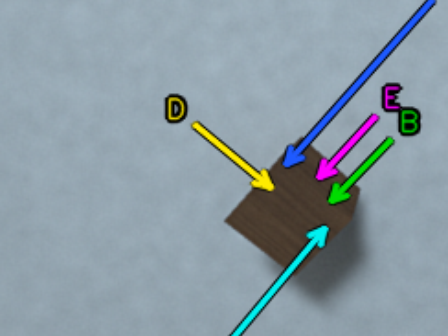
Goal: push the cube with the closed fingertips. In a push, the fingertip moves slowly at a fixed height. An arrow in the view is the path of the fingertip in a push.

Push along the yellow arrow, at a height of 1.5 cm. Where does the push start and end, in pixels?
From [195, 125] to [270, 187]

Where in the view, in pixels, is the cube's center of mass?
[298, 203]

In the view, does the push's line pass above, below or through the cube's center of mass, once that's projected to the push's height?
Through it

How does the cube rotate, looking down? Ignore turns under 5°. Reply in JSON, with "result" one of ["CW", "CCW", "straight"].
{"result": "straight"}
